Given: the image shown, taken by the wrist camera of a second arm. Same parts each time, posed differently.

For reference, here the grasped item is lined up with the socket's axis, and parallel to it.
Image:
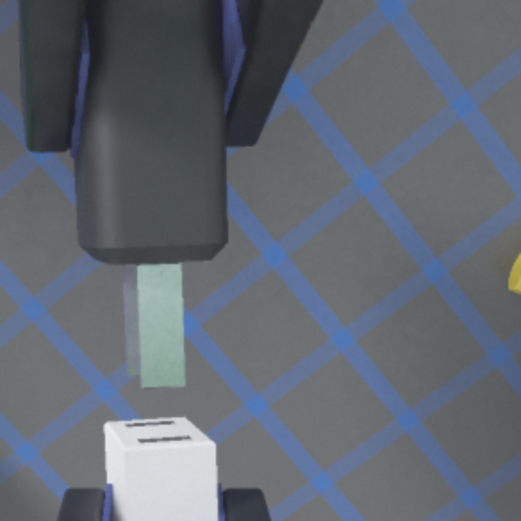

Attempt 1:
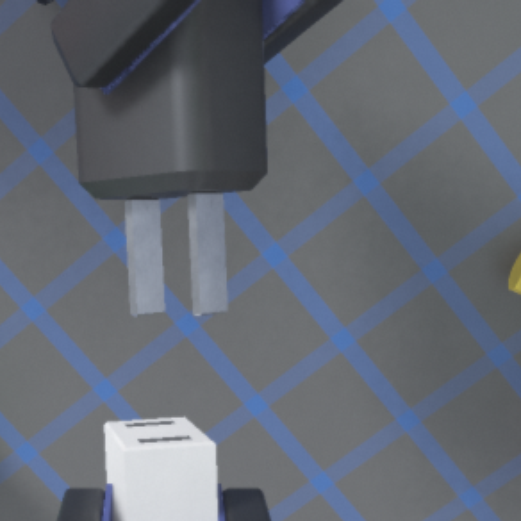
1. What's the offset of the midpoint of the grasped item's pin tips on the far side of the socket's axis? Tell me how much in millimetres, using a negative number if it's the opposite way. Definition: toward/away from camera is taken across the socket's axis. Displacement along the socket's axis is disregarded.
+6

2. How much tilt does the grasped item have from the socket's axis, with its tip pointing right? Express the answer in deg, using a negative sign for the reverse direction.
+1

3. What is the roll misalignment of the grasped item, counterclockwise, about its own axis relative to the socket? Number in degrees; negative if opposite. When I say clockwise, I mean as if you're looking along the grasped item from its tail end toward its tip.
+38

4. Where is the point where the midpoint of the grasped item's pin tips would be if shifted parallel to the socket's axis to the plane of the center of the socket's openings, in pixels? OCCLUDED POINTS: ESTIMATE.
(182, 422)

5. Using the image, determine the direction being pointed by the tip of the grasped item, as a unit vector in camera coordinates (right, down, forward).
[0.05, 0.99, 0.16]

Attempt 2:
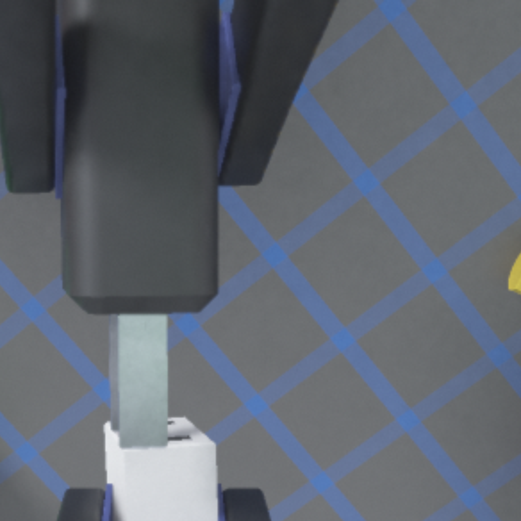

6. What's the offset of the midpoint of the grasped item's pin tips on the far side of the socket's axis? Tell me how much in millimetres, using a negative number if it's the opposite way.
-15

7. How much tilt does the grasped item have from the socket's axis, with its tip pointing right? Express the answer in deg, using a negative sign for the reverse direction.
-2

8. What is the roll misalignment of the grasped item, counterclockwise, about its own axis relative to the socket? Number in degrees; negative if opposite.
-3

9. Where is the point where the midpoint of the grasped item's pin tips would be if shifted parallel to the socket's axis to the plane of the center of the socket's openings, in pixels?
(138, 453)

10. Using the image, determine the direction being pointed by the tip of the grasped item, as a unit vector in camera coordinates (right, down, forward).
[0.00, 0.98, 0.18]

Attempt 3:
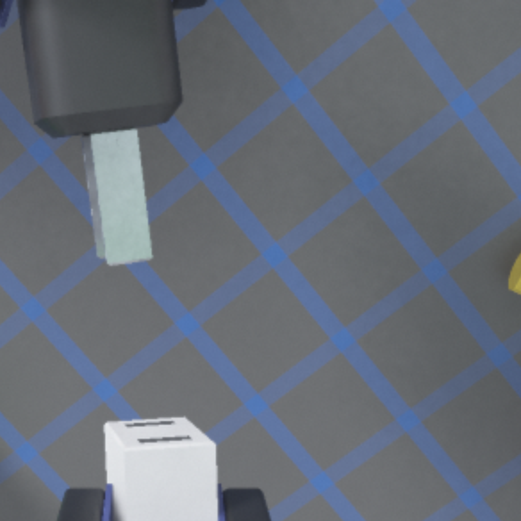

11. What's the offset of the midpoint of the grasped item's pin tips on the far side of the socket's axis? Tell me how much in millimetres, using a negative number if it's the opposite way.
-2

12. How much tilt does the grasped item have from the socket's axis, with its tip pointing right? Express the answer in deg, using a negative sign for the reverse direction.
+5

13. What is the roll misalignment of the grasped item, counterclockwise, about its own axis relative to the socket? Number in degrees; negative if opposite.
-1

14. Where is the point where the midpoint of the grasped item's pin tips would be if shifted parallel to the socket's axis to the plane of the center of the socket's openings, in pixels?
(131, 435)

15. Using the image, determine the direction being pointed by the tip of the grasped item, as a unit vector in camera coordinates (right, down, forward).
[0.12, 0.96, 0.25]

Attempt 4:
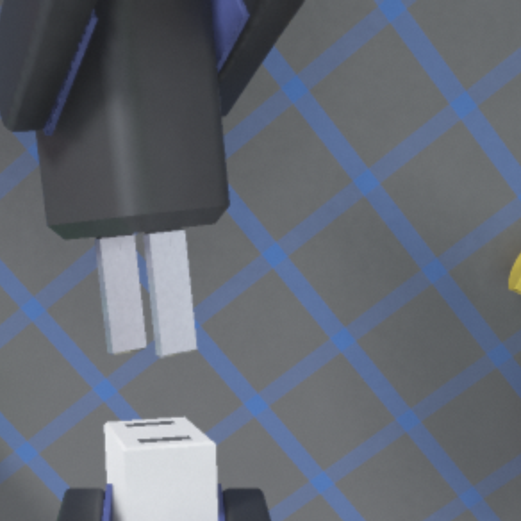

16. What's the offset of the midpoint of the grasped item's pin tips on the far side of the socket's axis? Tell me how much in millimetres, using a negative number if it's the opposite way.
+2

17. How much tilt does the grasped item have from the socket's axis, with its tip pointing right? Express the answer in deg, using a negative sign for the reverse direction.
+4

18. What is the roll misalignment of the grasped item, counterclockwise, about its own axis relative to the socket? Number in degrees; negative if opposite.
+26

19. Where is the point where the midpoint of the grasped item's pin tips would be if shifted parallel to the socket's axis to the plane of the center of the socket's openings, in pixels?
(154, 428)

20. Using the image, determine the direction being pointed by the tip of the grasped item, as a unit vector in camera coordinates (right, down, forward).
[0.11, 0.98, 0.19]

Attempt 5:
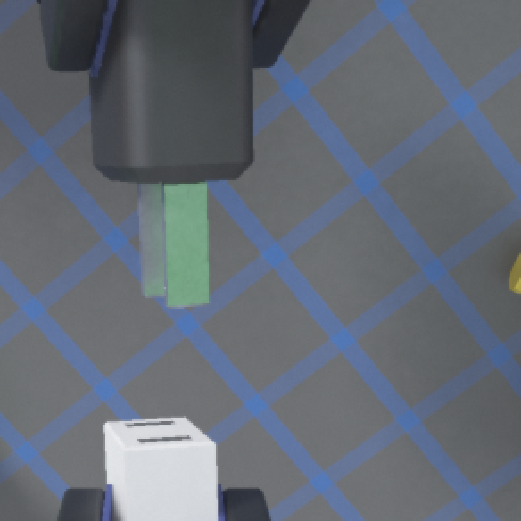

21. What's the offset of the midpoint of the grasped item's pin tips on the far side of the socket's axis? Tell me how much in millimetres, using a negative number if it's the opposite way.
+6

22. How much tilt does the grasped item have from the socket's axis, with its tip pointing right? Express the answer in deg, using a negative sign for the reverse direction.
0

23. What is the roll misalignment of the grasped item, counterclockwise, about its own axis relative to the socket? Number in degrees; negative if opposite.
+6

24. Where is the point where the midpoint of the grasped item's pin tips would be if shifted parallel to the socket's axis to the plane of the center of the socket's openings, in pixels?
(178, 423)

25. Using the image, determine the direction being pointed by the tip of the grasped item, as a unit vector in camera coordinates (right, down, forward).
[0.03, 0.97, 0.25]

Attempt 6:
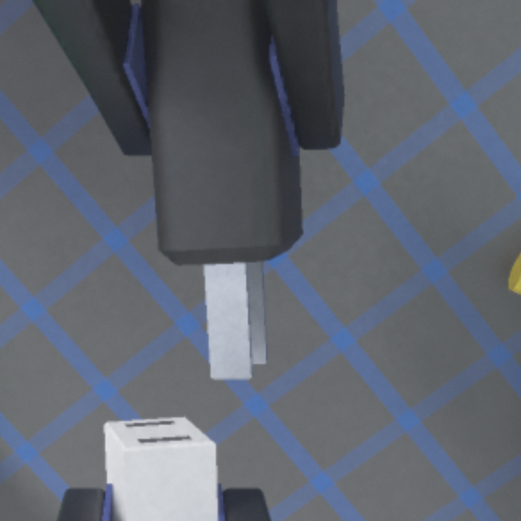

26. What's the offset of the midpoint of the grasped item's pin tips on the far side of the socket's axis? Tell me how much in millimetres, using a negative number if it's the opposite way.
+13

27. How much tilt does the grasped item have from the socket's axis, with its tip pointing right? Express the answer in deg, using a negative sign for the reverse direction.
+2

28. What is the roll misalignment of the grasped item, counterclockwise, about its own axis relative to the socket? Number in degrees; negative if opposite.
-26

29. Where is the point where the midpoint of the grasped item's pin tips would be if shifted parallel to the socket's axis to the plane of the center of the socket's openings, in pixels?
(241, 413)

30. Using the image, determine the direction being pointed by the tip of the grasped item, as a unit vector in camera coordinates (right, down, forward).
[0.07, 0.97, 0.23]

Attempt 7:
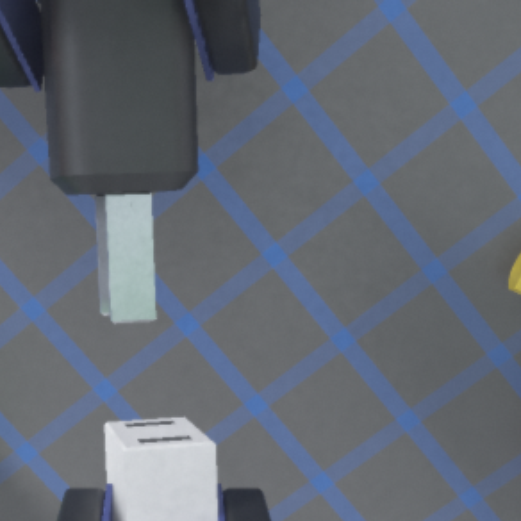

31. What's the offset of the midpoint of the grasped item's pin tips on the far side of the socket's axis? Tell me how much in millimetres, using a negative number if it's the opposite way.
0

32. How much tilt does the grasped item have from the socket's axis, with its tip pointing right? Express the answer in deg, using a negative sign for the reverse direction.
0

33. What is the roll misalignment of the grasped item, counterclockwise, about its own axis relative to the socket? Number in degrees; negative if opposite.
-1

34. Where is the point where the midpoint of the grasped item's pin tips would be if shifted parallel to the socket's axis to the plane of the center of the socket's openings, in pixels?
(132, 433)

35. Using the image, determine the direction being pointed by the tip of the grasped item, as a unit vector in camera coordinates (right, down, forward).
[0.04, 0.98, 0.20]
